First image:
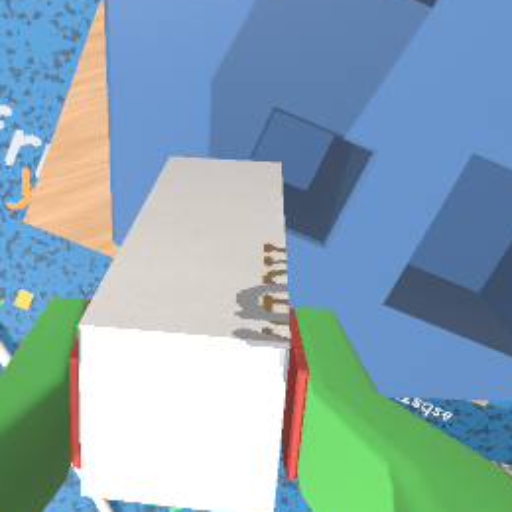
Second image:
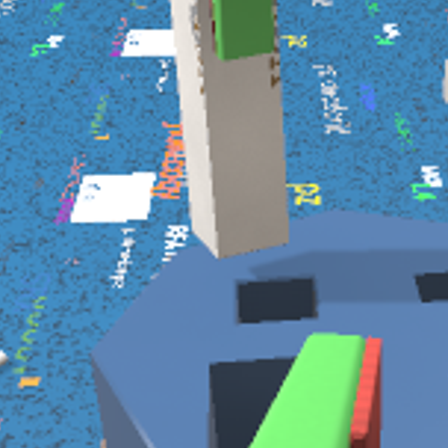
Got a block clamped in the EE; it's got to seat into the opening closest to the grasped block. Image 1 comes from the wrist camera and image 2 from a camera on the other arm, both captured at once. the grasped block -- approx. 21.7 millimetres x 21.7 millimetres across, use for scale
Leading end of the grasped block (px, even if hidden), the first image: (222, 211)
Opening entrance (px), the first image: (301, 180)
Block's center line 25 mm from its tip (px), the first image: (213, 256)
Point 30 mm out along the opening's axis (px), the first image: (317, 229)
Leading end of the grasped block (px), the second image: (240, 237)
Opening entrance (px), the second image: (276, 298)
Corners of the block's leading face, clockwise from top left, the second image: (194, 231), (259, 217), (287, 243), (219, 259)
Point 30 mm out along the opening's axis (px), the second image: (270, 204)
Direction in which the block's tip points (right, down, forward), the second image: [0.01, 0.89, 0.45]
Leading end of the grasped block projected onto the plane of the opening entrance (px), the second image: (243, 275)
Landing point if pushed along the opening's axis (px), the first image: (222, 192)

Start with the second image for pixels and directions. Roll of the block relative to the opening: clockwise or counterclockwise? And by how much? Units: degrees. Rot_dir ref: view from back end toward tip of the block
20.8 degrees counterclockwise

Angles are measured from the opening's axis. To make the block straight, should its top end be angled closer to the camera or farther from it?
It should be angled closer to the camera.

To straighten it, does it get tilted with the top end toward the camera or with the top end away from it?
Top toward

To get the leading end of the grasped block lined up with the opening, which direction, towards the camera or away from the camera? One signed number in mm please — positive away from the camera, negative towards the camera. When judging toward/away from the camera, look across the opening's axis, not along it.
-14.3

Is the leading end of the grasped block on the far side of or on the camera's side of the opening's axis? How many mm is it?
14.3 mm to the far side

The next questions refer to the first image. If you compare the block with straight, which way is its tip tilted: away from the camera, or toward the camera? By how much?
Away from the camera, 2.2 degrees

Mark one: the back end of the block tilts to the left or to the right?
left

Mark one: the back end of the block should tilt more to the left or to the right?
right
